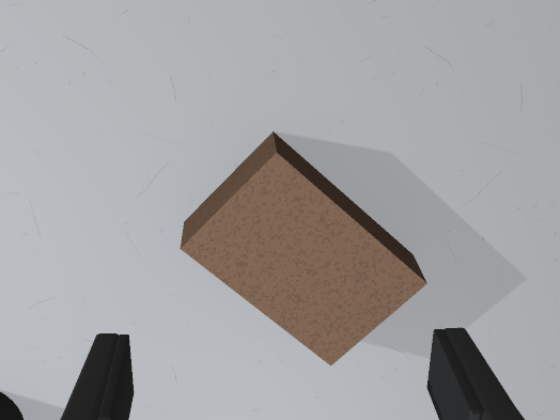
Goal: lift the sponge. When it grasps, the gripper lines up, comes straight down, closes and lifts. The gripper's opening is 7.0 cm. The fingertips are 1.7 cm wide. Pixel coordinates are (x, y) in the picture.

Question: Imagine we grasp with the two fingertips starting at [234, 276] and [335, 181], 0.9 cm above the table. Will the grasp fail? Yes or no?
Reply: No
